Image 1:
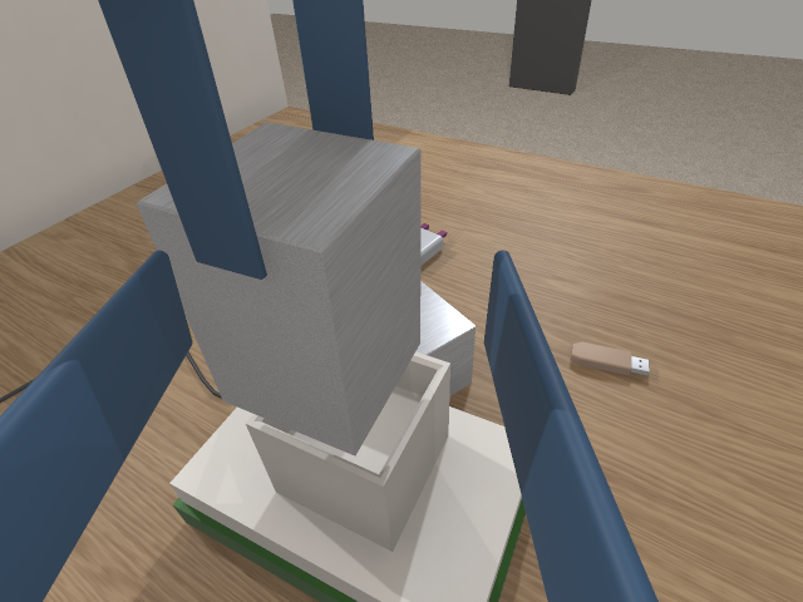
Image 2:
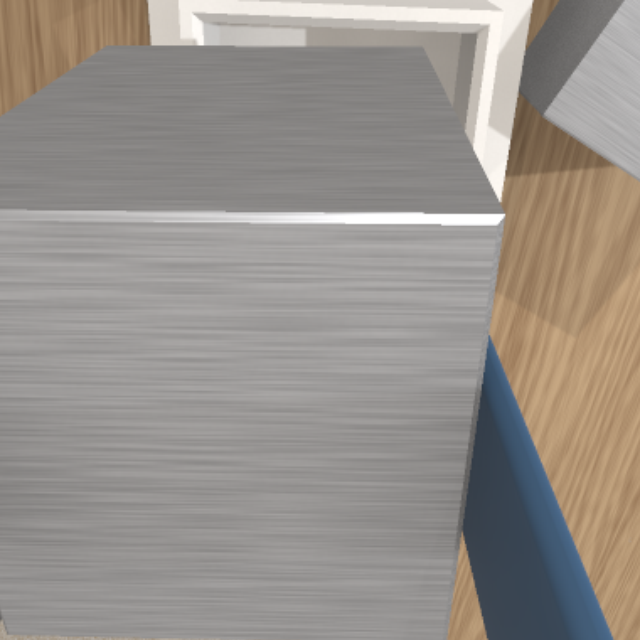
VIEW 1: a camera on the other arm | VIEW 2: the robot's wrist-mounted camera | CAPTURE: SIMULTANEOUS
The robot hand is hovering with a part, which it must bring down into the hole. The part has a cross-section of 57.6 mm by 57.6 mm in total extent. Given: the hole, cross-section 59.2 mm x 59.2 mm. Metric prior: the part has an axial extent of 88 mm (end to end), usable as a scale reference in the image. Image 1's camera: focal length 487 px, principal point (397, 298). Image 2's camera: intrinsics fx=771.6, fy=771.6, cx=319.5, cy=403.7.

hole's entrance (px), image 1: (352, 392)
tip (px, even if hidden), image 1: (326, 371)
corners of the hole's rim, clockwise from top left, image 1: (332, 331), (437, 367), (378, 471), (260, 419)
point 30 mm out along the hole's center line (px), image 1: (344, 347)
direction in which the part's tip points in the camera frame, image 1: [0.03, 0.75, 0.66]
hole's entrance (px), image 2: (334, 168)
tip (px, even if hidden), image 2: (270, 199)
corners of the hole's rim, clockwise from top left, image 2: (201, 23), (479, 34), (445, 291), (212, 281)
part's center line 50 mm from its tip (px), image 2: (243, 312)
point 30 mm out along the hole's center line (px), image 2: (331, 210)
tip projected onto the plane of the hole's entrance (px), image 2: (280, 162)
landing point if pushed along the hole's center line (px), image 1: (336, 412)
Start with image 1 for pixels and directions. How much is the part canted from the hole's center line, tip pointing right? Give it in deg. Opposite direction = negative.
-1
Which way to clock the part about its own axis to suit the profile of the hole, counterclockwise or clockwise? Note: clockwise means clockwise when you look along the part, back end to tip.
clockwise
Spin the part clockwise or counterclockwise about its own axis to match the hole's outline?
clockwise
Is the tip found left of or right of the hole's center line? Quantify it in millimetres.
left, 8.8 mm
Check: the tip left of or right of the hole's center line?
left
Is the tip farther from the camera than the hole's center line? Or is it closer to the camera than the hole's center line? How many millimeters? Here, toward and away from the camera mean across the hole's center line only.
closer, 9.0 mm
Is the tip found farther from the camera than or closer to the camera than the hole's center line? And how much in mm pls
closer, 9.0 mm
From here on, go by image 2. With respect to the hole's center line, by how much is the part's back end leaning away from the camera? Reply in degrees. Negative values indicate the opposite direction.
1
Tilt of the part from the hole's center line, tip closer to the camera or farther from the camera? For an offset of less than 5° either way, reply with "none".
none
